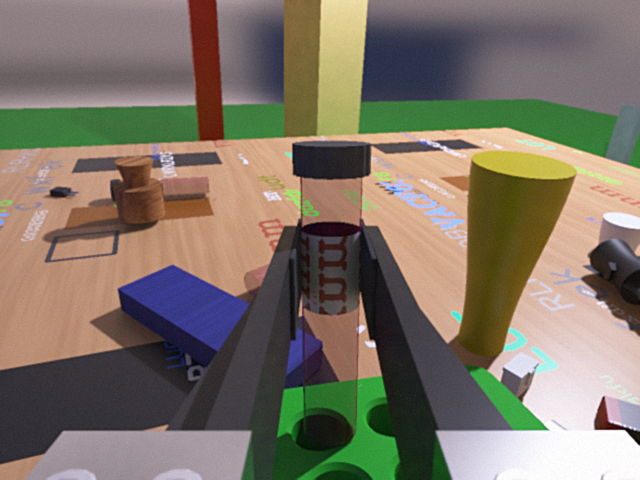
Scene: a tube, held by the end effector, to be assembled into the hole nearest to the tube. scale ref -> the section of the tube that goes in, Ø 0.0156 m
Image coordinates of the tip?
[330, 430]
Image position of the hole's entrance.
[318, 427]
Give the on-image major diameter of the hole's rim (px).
54 px
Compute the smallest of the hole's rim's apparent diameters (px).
37 px
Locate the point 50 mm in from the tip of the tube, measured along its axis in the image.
[330, 272]
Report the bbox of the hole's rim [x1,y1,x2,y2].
[291, 410, 345, 447]
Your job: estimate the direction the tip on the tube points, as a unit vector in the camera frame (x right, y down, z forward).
[0.00, 0.96, 0.28]
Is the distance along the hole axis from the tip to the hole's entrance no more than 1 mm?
yes
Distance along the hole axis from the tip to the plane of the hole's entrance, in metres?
0.0002 m
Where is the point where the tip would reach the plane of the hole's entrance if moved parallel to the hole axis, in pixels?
[330, 430]
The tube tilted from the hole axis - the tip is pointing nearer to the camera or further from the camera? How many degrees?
0°
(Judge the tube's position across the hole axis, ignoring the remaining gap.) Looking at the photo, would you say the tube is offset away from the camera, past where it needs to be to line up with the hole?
No
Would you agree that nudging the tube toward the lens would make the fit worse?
Yes
